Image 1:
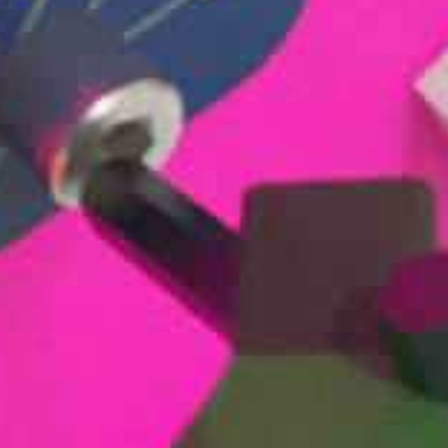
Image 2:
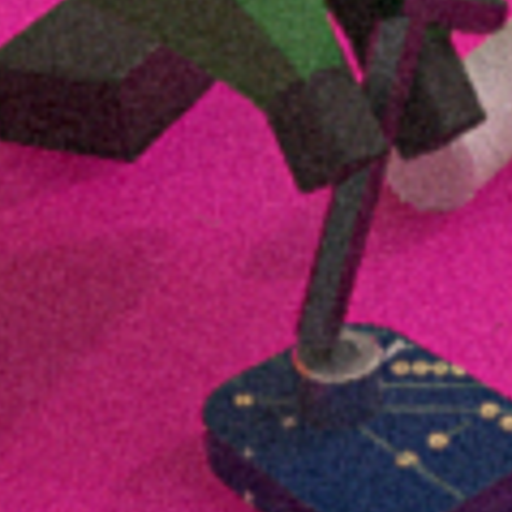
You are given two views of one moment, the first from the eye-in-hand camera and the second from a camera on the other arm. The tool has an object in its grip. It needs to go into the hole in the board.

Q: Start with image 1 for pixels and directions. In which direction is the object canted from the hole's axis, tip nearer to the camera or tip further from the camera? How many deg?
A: 24 deg further
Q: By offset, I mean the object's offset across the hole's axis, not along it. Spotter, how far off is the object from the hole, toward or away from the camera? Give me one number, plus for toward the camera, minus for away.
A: -1.1 mm
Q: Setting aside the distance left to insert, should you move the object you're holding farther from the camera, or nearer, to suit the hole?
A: Nearer
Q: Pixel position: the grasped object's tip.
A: [113, 193]
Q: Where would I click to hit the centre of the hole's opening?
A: [121, 150]
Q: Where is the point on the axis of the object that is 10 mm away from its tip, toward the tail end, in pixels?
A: [190, 254]
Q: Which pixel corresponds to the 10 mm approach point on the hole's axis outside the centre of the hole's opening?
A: [219, 252]
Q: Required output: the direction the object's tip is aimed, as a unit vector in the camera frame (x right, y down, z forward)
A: [-0.57, -0.47, 0.67]
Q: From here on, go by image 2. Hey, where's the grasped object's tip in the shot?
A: [314, 343]
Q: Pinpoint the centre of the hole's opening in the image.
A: [336, 352]
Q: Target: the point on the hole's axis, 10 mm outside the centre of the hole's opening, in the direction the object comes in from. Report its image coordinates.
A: [332, 280]
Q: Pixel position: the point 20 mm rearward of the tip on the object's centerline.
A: [358, 182]
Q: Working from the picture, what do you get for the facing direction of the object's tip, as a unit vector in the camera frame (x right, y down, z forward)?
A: [-0.23, 0.93, 0.27]
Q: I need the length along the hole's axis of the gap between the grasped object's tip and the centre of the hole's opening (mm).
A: 1.1
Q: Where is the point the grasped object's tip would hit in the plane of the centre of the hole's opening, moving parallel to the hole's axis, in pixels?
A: [315, 351]
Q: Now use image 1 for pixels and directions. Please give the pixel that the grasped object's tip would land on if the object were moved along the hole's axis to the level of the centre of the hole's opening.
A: [102, 182]
